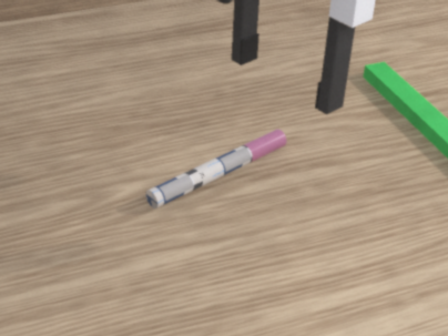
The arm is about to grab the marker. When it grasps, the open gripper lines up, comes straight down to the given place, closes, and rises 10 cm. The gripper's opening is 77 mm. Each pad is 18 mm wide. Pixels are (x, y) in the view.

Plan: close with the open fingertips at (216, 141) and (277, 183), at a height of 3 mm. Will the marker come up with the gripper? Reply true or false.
true
